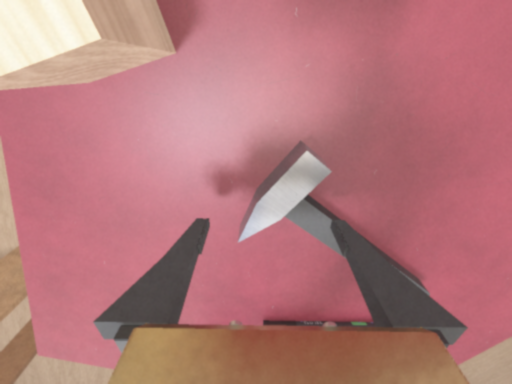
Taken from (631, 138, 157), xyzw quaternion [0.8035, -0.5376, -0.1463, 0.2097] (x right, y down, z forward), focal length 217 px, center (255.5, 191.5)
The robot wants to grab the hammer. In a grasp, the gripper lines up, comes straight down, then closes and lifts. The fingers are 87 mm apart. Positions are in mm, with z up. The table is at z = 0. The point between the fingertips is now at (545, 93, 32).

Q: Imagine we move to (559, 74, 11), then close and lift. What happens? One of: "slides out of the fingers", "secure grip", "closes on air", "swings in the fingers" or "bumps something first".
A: secure grip

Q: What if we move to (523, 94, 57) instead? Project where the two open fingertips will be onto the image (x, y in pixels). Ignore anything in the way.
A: (190, 268) and (321, 270)

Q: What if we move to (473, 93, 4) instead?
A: (194, 258) and (283, 259)
